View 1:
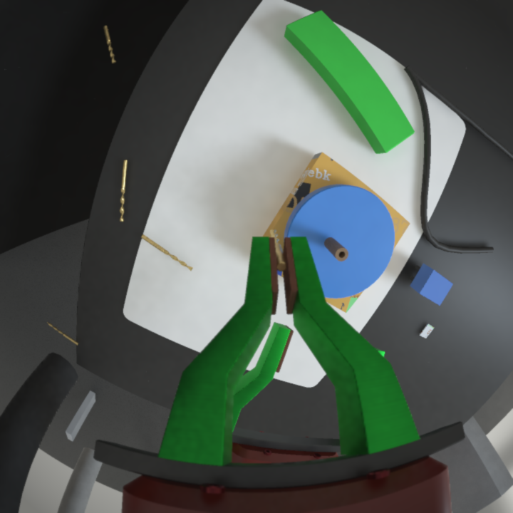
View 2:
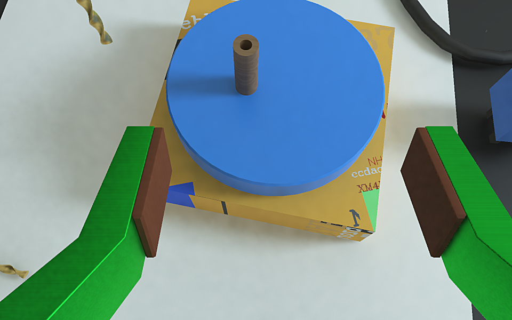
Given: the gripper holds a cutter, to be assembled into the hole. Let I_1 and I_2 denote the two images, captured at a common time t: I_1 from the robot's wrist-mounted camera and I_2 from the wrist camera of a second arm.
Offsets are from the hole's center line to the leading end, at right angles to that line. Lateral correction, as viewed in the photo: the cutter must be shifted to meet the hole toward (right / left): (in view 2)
Right
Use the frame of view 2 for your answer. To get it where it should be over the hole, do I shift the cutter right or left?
right
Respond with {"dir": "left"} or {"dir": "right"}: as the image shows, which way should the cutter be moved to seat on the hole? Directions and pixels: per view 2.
{"dir": "right"}
